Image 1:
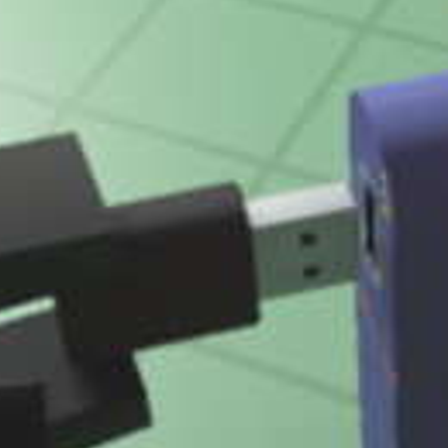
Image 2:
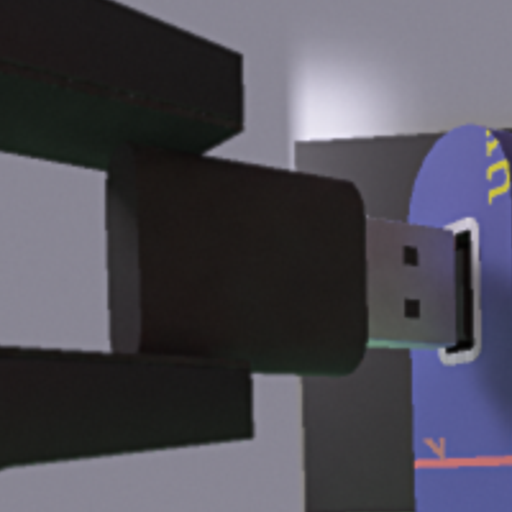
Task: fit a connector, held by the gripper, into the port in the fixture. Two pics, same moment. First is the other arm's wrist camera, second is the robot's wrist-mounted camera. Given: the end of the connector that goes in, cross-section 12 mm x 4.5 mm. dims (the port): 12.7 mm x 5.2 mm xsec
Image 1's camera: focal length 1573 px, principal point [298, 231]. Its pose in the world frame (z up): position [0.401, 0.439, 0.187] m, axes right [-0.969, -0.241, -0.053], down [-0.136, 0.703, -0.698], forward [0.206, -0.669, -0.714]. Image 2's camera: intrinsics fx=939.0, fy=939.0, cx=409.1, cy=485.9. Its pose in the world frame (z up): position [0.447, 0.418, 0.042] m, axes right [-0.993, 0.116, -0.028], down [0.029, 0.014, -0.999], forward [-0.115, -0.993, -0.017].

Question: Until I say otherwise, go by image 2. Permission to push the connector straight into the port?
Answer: Yes. It's lined up and straight, so push it straight in.
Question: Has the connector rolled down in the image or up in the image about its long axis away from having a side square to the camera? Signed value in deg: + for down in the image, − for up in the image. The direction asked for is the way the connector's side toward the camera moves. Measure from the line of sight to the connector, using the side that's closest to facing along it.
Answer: -13
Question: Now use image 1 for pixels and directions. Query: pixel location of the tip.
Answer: [353, 231]
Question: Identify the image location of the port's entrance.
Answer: [370, 227]
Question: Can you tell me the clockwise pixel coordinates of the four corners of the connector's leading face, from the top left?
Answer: [347, 179], [357, 206], [360, 281], [350, 254]
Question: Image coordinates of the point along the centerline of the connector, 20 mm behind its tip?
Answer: [179, 268]
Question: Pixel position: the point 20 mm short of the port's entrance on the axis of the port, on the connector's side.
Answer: [196, 264]
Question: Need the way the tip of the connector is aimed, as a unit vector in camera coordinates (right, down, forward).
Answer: [0.97, -0.21, 0.13]
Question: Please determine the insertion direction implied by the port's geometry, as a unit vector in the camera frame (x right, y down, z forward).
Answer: [0.97, -0.21, 0.13]
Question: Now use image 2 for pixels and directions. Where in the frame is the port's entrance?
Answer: [458, 292]
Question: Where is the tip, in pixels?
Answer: [443, 291]
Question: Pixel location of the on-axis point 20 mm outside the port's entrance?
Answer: [290, 275]
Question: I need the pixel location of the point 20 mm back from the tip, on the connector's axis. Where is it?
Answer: [271, 273]
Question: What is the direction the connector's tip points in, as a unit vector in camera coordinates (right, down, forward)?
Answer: [0.83, -0.03, 0.56]
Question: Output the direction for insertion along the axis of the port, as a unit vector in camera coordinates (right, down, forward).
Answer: [0.83, -0.03, 0.56]
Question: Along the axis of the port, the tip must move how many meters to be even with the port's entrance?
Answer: 0.002 m
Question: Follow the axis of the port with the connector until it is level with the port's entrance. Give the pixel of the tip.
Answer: [458, 292]
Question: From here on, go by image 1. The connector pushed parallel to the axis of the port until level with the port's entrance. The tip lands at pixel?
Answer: [370, 227]
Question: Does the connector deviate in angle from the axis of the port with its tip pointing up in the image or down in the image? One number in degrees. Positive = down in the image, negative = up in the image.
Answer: 0
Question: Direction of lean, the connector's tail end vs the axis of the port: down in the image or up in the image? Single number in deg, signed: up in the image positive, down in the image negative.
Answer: 0
